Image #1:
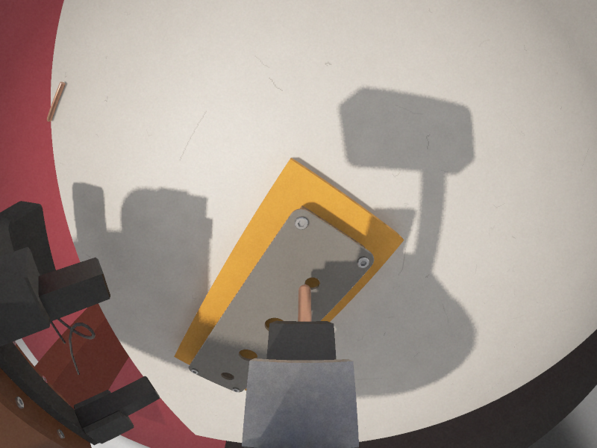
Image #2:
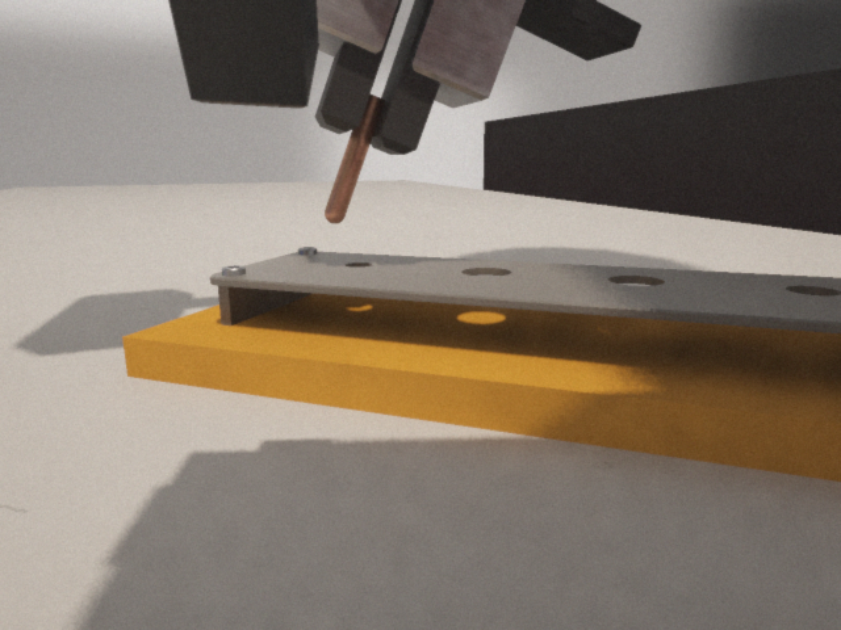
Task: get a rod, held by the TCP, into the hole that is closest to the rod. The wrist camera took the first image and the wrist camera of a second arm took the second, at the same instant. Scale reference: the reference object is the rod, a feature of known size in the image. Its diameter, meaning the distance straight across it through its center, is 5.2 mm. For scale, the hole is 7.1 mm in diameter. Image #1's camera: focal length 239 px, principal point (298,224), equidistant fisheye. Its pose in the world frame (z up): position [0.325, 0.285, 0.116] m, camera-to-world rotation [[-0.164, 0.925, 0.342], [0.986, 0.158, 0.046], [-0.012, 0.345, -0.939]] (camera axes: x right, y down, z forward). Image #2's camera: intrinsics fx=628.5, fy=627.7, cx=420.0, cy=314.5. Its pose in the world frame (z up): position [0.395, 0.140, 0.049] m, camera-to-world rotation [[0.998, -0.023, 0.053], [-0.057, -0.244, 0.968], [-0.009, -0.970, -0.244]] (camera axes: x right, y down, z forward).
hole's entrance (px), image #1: (312,283)
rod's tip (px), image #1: (304,285)
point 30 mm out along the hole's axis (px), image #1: (315,328)
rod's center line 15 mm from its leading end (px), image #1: (304,317)
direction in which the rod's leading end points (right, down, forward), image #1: [0.01, -0.66, 0.75]
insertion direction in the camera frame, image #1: [0.01, -0.34, 0.94]
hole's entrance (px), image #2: (358,264)
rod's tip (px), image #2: (331,223)
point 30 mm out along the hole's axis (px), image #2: (354,144)
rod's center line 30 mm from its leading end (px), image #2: (372,104)
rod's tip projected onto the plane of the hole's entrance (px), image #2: (333,268)
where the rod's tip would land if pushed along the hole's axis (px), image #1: (304,271)
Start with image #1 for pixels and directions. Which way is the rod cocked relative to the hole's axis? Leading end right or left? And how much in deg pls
right, 1.3°
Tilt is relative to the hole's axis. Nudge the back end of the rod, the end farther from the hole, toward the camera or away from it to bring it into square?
Toward the camera
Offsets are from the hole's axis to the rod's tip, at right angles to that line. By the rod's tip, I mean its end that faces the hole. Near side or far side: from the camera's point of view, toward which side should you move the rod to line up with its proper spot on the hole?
Far side
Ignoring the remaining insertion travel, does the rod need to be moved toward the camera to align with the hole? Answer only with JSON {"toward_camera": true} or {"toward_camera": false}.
{"toward_camera": false}
